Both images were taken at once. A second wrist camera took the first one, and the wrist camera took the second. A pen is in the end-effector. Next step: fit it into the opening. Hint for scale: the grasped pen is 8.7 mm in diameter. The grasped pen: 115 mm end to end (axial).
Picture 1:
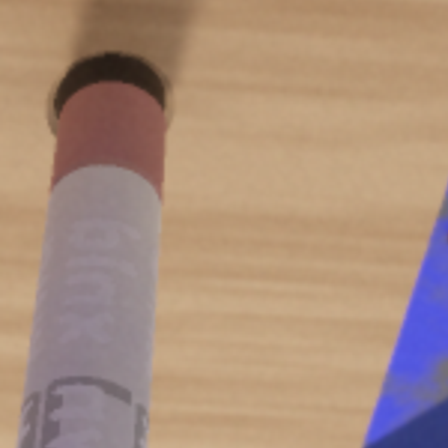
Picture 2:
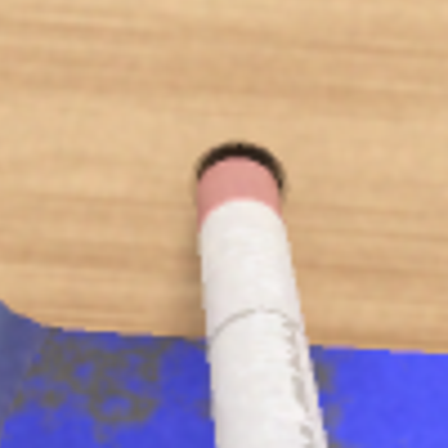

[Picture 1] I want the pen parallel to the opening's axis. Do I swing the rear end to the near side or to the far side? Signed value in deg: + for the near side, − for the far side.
2
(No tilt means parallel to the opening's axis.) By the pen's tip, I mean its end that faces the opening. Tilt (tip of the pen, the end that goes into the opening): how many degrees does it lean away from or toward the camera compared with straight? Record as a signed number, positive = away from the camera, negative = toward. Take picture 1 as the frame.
-2°
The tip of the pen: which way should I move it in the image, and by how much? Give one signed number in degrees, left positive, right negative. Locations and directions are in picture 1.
6°
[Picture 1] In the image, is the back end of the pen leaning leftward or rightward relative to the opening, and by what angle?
Leftward, 6°
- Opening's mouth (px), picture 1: (110, 108)
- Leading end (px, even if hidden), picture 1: (113, 119)
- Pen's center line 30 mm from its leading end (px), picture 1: (87, 384)
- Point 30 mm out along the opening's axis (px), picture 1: (128, 353)
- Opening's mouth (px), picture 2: (238, 186)
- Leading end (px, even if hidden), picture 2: (236, 193)
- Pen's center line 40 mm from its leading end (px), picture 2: (263, 389)
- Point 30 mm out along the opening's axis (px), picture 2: (225, 338)
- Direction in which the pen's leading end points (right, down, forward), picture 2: [-0.10, -0.53, 0.84]
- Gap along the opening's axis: 2 mm
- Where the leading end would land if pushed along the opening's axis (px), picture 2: (237, 186)
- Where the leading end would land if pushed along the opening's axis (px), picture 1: (112, 108)
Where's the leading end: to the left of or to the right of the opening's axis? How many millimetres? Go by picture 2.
0 mm
